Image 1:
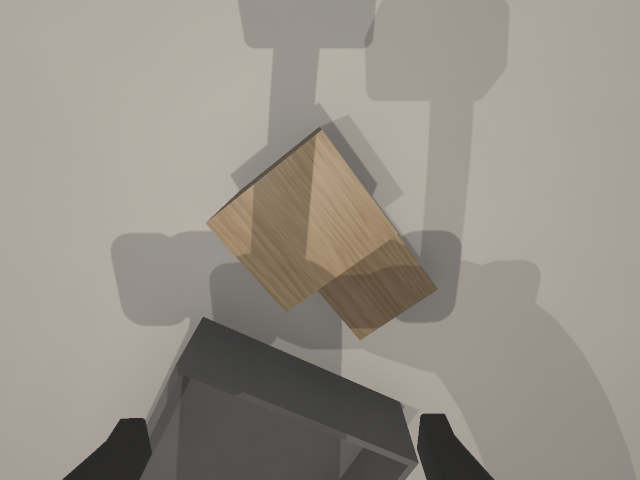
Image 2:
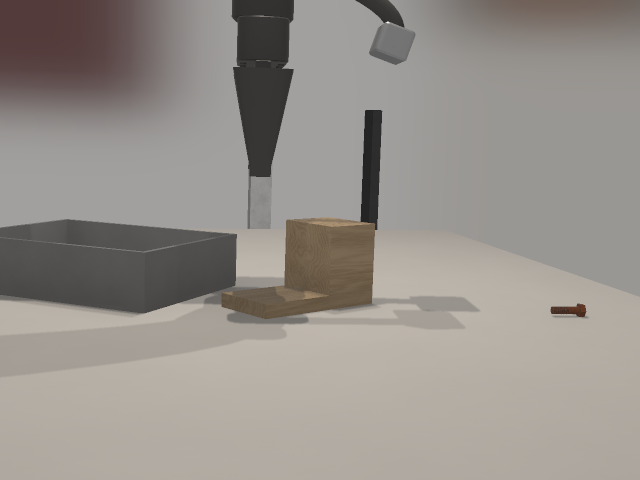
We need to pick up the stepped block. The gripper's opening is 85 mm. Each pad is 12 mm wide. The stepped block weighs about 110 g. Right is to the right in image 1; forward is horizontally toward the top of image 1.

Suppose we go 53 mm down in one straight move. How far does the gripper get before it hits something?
All the way
